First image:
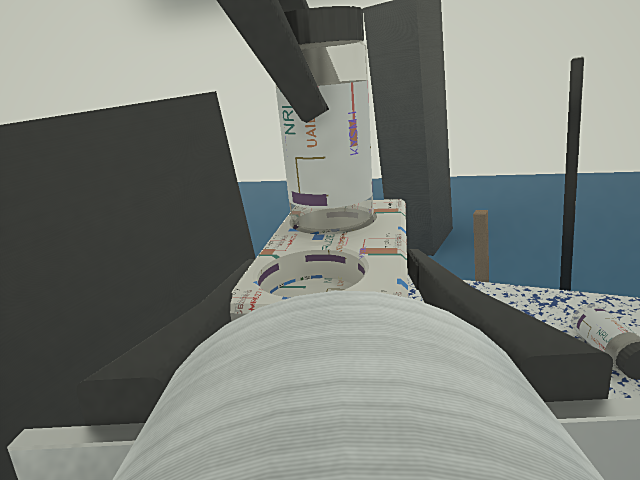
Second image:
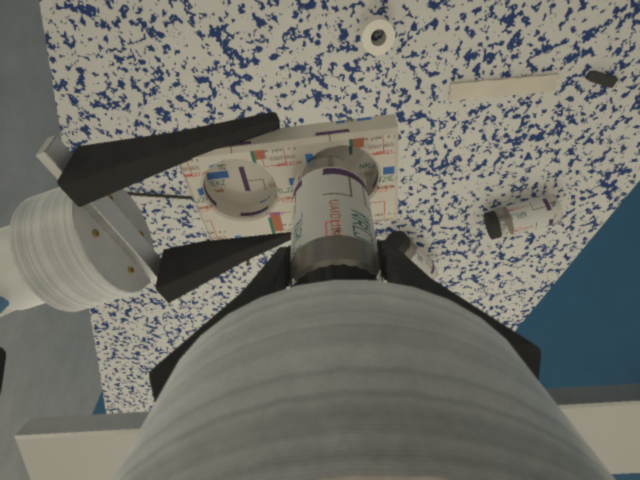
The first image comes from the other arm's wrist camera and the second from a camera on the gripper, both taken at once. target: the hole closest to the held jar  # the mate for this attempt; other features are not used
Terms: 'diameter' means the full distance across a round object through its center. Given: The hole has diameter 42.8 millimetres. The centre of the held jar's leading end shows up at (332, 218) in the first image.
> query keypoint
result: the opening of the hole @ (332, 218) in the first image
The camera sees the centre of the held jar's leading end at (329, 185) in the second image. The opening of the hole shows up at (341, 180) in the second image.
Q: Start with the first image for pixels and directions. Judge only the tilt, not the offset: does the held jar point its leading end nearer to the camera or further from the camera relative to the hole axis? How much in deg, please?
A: 0°
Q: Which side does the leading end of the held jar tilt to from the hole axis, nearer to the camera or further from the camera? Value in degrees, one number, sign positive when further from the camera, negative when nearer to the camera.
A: 0
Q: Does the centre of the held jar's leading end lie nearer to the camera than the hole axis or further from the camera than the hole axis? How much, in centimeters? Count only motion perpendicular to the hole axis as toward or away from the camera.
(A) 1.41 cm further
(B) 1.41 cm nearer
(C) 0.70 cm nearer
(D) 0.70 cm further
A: C
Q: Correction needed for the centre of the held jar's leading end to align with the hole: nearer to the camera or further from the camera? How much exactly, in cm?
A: 0.70 cm further
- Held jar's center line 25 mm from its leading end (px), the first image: (328, 169)
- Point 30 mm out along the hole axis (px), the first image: (328, 161)
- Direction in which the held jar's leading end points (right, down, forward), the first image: [0.09, 0.92, 0.37]
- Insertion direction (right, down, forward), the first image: [0.09, 0.92, 0.37]
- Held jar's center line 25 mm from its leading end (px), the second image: (331, 214)
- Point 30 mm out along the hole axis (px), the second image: (344, 214)
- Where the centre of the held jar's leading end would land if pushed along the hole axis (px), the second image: (329, 183)
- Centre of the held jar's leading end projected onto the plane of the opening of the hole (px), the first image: (332, 222)
